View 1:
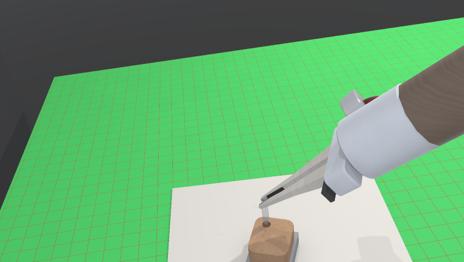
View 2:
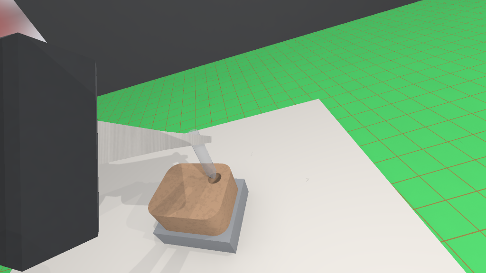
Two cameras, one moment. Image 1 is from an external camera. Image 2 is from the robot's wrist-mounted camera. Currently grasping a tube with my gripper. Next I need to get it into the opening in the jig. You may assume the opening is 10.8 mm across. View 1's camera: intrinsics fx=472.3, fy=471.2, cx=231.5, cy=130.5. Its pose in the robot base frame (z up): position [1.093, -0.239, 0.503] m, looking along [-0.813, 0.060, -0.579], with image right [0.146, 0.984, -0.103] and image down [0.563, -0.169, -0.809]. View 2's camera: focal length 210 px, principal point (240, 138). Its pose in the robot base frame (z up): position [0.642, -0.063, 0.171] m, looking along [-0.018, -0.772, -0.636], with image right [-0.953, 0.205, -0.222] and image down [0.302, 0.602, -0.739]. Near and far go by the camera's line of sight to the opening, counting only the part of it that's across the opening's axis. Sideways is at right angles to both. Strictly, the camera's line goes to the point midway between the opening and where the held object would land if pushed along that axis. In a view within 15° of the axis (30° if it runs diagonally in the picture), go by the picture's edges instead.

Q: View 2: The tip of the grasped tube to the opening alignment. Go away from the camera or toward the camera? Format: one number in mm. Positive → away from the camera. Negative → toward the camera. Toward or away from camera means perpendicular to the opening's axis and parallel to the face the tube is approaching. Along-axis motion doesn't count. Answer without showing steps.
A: -0.2
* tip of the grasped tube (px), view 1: (266, 224)
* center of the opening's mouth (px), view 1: (266, 224)
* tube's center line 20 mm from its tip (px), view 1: (265, 213)
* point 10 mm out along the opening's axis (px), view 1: (265, 218)
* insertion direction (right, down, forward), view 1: [0.10, 0.81, 0.58]
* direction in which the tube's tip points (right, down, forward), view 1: [0.10, 0.81, 0.58]
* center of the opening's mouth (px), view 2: (214, 177)
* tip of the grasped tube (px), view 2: (214, 177)
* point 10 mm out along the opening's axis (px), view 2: (210, 169)
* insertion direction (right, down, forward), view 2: [0.22, 0.74, 0.64]
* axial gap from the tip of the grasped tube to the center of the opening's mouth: 0.2 mm
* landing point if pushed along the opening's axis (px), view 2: (214, 177)
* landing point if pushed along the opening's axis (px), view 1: (266, 224)
